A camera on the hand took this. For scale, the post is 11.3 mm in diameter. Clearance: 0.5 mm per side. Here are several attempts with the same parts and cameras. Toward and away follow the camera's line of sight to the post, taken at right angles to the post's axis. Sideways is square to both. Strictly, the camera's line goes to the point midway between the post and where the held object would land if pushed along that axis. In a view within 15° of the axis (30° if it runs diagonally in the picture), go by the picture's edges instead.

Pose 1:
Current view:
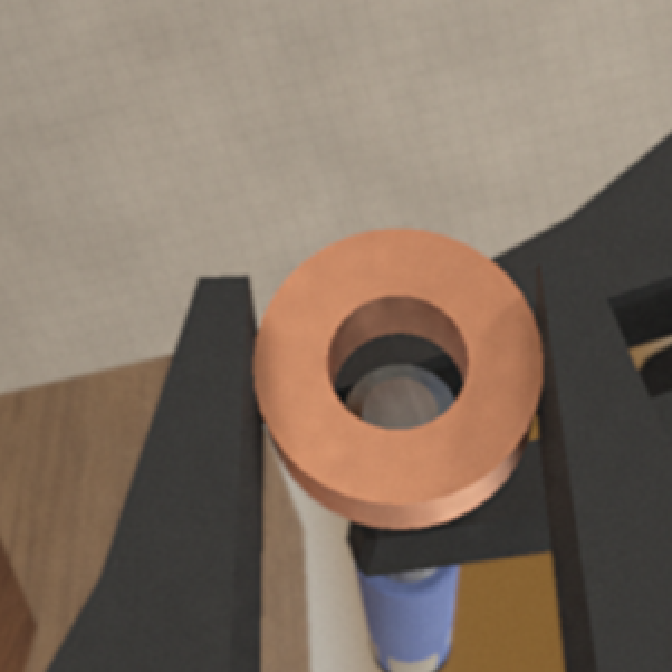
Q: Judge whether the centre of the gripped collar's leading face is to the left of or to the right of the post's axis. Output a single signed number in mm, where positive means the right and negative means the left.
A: 0.0

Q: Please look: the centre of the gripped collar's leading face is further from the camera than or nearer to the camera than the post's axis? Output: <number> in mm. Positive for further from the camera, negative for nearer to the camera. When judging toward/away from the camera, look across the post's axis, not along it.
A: 0.0

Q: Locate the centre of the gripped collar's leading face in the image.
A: [399, 395]

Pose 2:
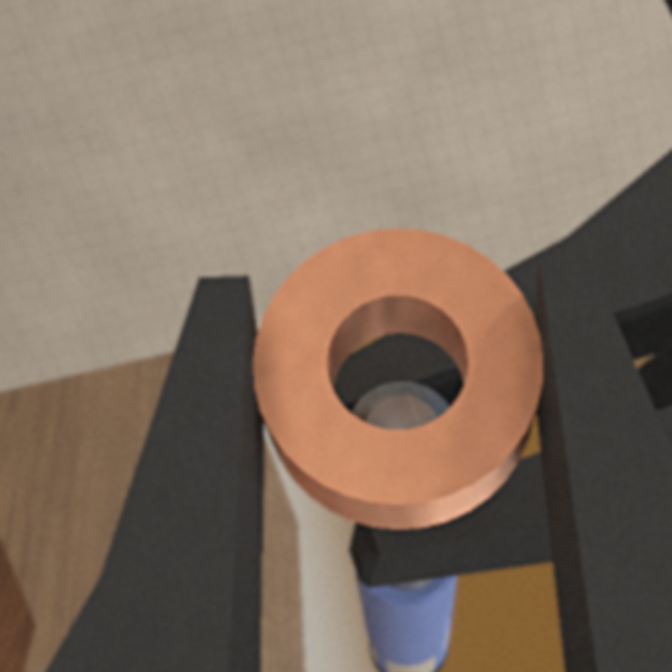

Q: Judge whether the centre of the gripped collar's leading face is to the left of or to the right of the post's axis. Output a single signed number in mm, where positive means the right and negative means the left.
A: -0.2

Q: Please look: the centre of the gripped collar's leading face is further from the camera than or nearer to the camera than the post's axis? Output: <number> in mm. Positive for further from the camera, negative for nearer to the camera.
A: 0.4

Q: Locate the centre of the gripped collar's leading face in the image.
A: [399, 395]

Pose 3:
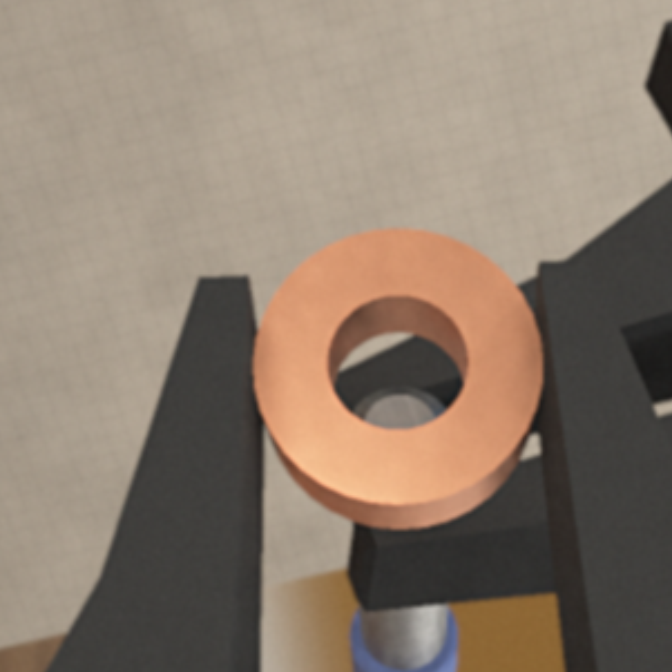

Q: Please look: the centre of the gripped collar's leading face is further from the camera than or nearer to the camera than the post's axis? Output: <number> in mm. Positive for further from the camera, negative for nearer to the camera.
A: -3.9

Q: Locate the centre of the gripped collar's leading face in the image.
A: [399, 395]

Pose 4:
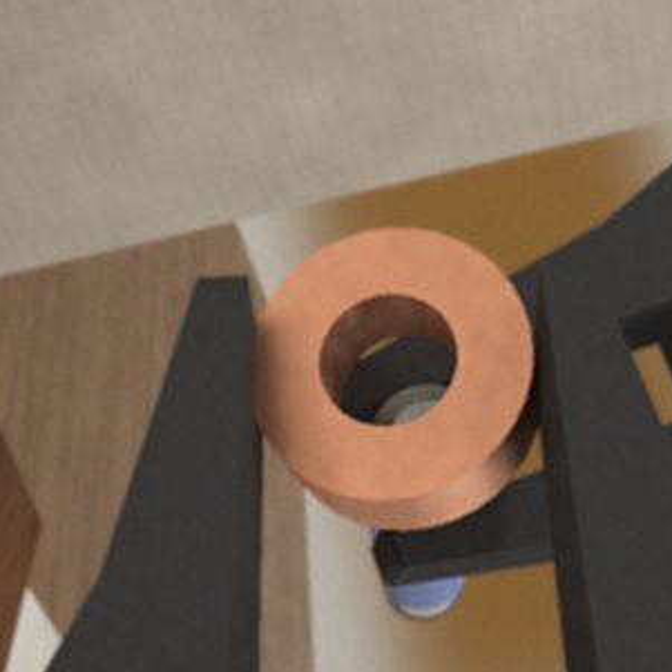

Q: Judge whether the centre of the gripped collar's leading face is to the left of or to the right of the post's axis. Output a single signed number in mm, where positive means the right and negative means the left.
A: -2.0

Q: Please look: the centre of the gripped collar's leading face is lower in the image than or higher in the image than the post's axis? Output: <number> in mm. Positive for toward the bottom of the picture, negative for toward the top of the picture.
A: -3.5

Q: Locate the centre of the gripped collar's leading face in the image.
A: [407, 397]

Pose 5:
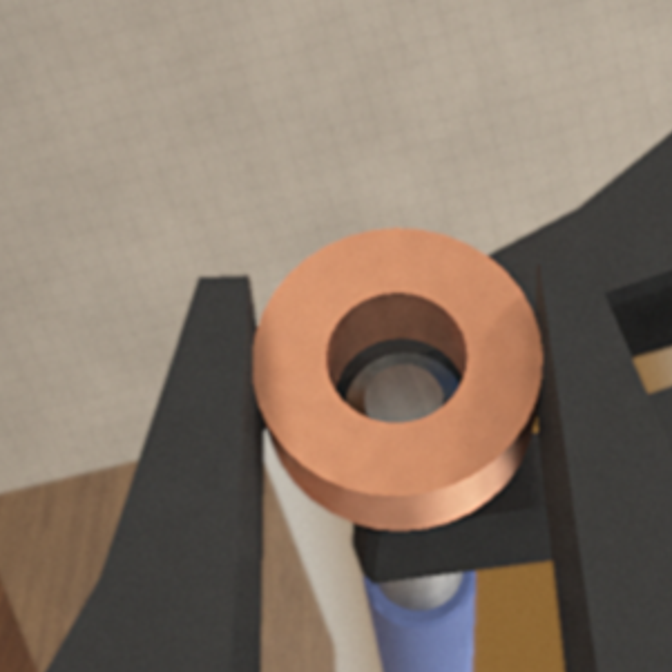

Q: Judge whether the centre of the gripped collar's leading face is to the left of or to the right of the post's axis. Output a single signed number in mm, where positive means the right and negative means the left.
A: -0.3

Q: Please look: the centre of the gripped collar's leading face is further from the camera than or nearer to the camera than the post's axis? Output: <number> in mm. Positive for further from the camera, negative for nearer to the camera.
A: -0.2

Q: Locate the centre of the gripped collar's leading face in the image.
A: [400, 399]

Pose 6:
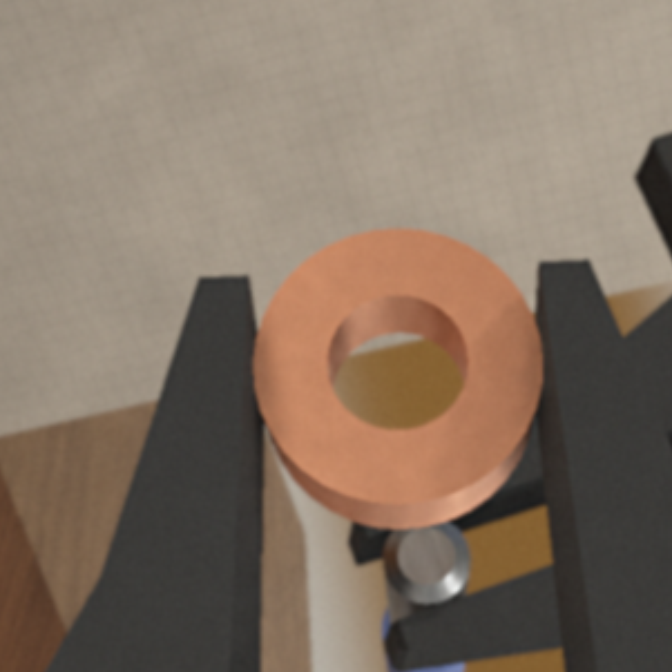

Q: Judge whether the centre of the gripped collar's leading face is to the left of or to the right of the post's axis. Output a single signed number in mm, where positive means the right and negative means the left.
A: -2.6

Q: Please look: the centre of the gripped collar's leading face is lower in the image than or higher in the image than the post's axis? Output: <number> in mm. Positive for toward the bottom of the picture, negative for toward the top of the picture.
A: -2.9

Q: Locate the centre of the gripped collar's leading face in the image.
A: [399, 395]

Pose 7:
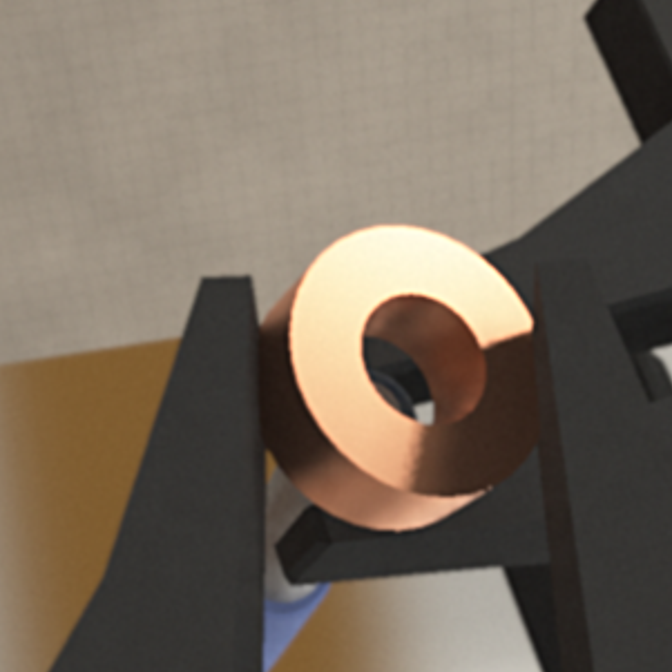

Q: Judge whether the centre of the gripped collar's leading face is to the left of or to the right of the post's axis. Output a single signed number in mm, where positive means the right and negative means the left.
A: -0.1

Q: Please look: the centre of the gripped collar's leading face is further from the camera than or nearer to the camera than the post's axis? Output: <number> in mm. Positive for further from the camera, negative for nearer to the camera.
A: 0.0

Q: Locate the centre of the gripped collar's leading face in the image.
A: [374, 397]
